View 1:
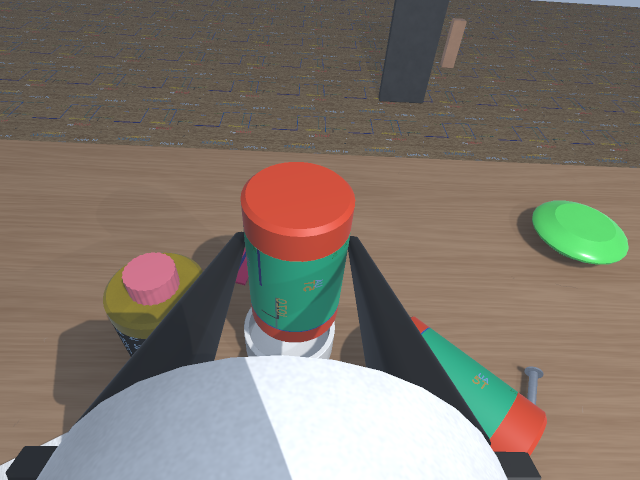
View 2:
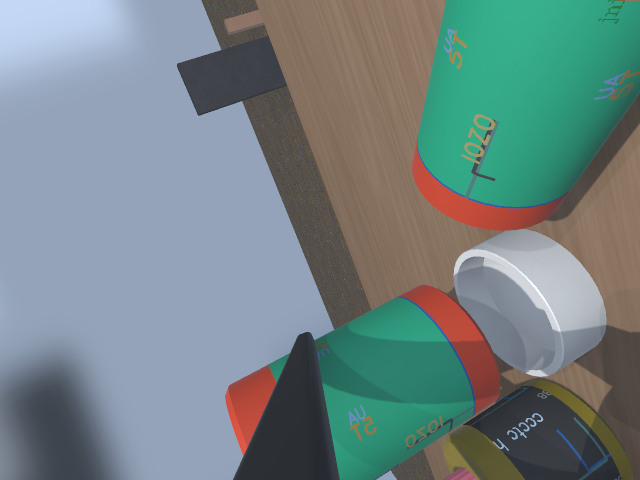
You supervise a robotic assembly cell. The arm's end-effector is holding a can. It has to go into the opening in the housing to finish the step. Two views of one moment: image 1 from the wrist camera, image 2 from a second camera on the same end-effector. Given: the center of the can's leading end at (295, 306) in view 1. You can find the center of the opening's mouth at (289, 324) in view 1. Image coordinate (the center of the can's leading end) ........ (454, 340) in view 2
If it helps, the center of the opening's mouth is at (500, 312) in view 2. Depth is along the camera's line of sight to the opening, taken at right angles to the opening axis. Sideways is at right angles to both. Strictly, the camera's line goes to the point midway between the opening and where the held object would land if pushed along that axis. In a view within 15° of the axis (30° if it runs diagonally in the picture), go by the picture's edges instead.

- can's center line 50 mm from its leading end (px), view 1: (297, 242)
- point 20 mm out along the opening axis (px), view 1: (289, 304)
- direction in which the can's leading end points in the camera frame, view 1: [-0.06, 0.70, 0.71]
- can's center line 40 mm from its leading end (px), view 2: (359, 395)
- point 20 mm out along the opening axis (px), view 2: (459, 336)
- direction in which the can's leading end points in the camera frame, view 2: [0.88, -0.40, 0.25]
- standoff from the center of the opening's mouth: 25.0 mm
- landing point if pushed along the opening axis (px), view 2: (507, 309)
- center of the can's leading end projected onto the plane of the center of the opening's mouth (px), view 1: (294, 331)
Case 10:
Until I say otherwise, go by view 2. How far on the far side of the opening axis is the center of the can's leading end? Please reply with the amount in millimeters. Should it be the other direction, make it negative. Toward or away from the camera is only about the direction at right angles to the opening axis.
-5.5
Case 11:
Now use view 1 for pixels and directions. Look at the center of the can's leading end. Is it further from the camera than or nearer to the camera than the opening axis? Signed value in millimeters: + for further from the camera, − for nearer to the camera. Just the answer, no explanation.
-4.8
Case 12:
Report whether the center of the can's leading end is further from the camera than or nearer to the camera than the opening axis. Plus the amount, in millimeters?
nearer, 4.8 mm
